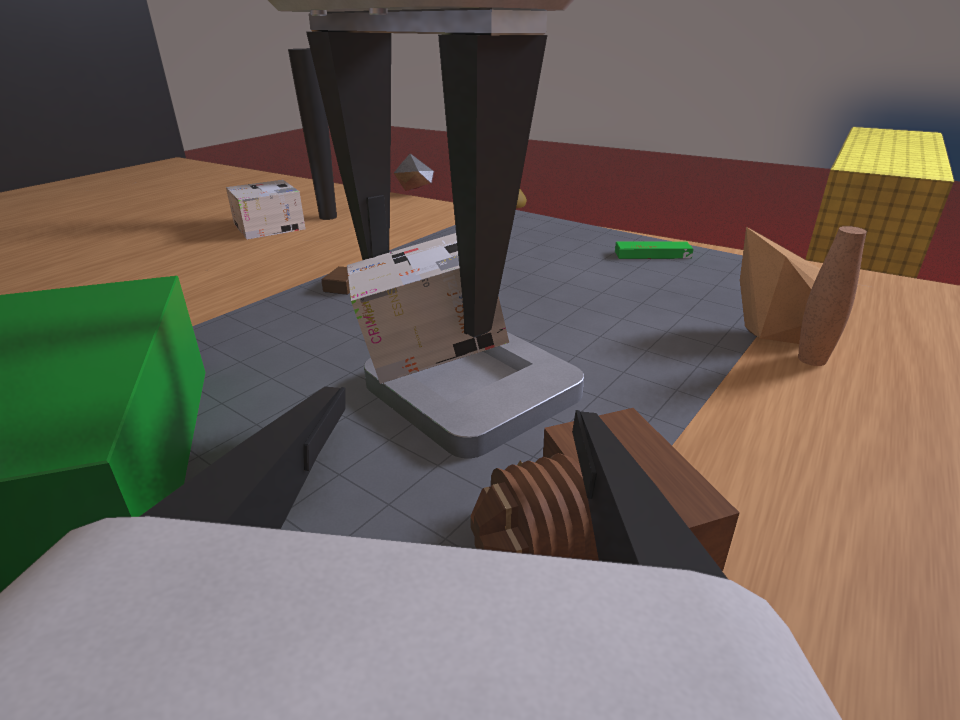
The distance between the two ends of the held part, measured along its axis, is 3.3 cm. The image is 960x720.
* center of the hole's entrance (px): [459, 361]
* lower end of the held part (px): [434, 339]
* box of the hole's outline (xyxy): [387, 328, 533, 402]
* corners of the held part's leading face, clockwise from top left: [371, 336], [479, 302], [509, 342], [380, 384]
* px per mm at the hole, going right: 2.0
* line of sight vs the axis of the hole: 60°
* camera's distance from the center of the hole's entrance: 29.1 cm
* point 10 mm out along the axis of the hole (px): [459, 343]
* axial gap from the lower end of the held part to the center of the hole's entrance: 34.9 mm

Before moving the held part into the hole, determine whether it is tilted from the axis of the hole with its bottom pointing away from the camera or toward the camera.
toward

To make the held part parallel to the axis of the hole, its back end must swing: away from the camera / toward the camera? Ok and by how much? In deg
4° toward

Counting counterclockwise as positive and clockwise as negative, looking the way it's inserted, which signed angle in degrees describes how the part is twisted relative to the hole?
-27°

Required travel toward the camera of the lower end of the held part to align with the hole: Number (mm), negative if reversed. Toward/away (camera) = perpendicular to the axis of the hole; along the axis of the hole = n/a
-41.1

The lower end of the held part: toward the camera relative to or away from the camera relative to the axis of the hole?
toward

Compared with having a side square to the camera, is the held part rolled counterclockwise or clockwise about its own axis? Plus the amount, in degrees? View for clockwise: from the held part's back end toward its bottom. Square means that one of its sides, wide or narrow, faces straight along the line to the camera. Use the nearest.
3° counterclockwise

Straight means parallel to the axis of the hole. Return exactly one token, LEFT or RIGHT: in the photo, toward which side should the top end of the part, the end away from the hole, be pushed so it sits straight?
RIGHT

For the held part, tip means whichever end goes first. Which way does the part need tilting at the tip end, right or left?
Left

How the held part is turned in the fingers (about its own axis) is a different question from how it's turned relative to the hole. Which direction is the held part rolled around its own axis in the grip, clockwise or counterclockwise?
clockwise

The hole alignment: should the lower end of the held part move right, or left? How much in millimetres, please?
10.5 mm right
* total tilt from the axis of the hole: 13°
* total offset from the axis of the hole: 42.4 mm
